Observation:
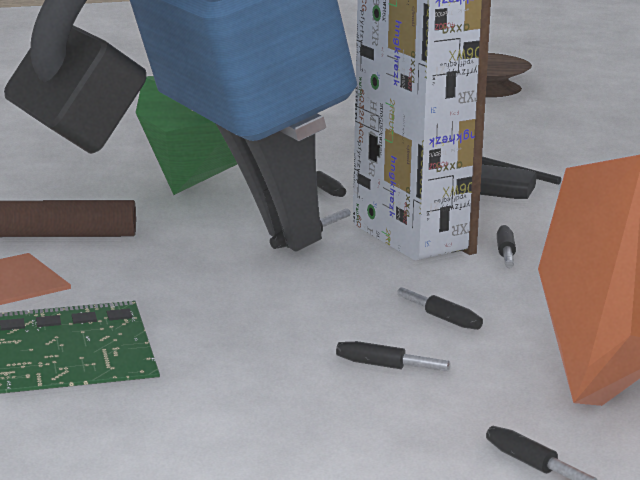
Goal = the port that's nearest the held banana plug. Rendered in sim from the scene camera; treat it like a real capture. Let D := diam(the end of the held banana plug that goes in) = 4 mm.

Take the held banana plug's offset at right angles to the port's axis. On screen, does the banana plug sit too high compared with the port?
Yes

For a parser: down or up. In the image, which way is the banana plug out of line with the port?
up

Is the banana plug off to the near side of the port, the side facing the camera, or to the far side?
far

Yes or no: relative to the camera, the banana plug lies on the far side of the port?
Yes

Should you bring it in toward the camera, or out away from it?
In toward the camera

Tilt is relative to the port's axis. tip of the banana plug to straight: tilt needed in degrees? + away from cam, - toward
-3°

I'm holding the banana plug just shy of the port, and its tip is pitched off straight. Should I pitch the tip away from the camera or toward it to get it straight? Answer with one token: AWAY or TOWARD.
TOWARD

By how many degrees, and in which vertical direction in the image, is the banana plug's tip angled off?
10° up

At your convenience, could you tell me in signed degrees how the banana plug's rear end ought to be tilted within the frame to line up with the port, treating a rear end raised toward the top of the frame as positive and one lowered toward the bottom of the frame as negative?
+10°
